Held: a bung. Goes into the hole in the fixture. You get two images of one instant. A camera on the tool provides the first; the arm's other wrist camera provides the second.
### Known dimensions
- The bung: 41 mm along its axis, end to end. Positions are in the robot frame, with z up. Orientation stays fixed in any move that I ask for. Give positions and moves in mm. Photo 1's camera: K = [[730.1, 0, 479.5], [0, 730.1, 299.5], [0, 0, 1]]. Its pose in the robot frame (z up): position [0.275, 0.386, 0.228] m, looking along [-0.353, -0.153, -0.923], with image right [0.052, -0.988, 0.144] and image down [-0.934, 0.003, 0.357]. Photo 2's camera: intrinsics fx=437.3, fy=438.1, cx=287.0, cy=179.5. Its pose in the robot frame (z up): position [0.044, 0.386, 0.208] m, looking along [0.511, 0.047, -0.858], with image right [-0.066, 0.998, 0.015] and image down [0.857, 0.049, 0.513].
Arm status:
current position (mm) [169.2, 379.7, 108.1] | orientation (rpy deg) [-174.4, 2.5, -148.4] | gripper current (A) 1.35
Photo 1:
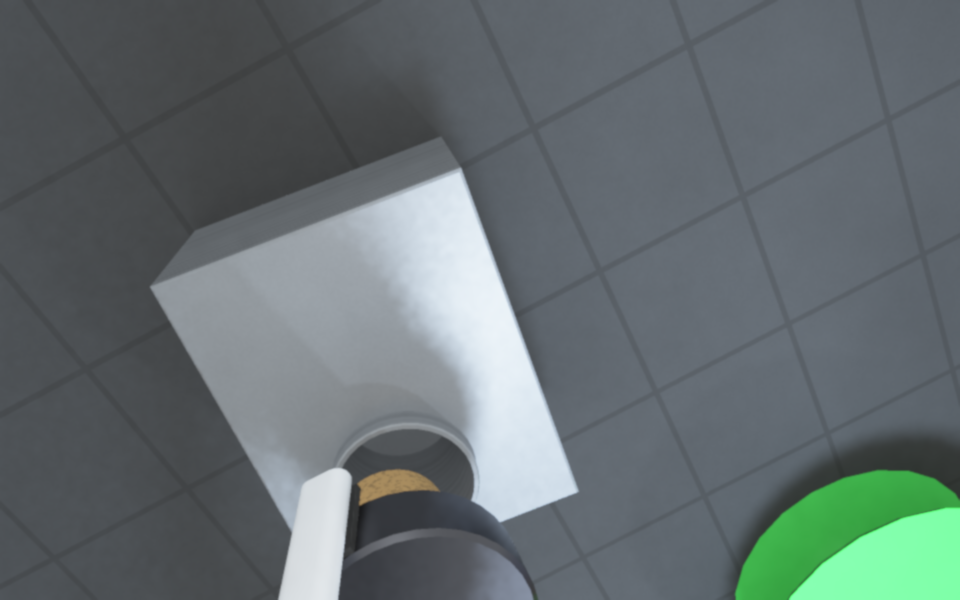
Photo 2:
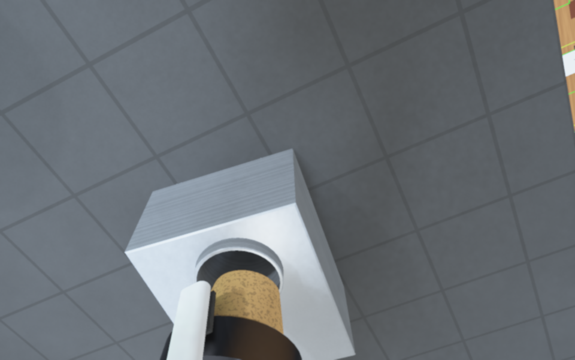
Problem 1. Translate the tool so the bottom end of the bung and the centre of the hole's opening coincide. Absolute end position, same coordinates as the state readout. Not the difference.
[171.7, 375.9, 100.2]
